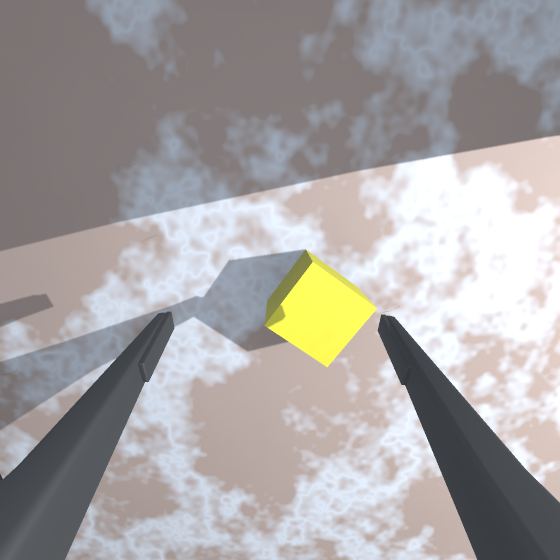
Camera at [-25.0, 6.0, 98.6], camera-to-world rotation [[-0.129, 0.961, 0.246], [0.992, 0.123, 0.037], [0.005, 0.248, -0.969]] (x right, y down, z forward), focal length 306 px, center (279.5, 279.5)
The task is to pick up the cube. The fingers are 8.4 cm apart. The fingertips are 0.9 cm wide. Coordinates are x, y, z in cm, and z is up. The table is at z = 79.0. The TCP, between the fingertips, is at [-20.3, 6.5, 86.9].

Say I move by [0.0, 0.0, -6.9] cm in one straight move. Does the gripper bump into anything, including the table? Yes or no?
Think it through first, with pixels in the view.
Path of the gripper's tip: [276, 320] to [277, 279]
Height above the table: 7.9 cm to 1.0 cm
After 3.5 cm, a finger hits the cube at [359, 302].
Answer: Yes

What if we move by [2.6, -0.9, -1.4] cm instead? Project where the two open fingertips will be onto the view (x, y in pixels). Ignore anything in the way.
[162, 357] and [340, 359]

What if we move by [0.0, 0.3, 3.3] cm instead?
[147, 361] and [423, 364]
